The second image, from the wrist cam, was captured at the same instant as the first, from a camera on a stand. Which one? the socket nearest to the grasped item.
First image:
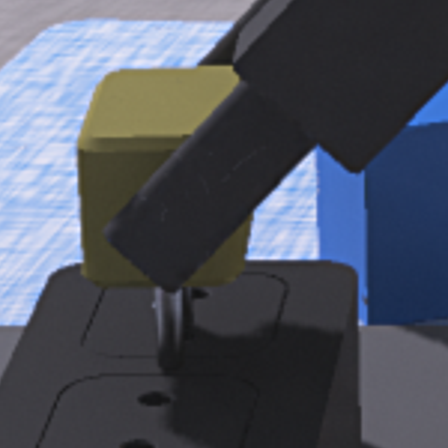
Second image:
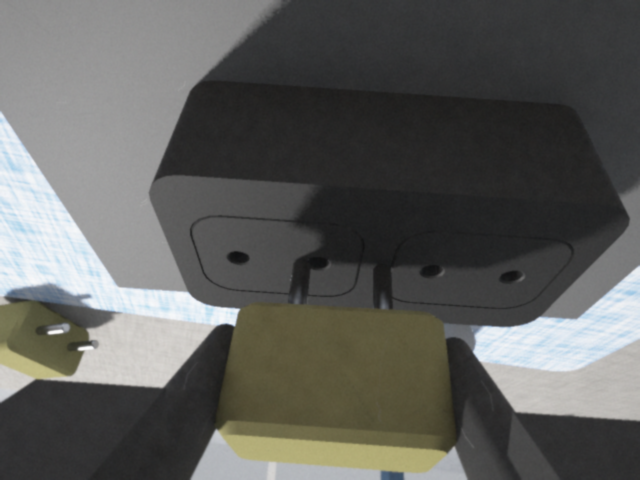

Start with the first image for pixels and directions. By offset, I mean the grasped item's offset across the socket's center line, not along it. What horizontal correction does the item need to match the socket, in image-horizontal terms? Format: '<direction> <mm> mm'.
right 2 mm

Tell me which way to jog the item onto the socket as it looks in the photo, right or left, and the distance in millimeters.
Right, 2 millimeters

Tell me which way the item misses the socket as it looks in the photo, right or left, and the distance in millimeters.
Left, 2 millimeters

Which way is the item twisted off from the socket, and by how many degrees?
Counterclockwise, 3°

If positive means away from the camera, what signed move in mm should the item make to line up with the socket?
+15 mm
